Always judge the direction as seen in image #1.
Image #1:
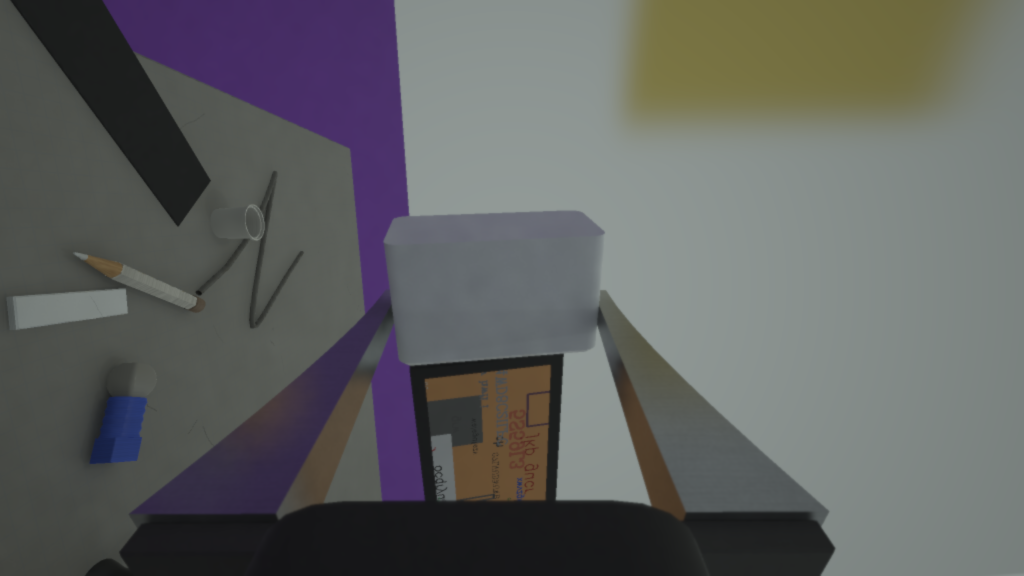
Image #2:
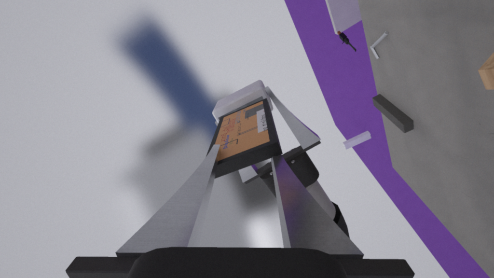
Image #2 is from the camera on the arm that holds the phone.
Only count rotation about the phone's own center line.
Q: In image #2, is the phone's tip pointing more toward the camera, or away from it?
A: away

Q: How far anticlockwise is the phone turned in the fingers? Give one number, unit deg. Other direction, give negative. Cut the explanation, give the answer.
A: -24

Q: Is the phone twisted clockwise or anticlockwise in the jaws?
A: clockwise
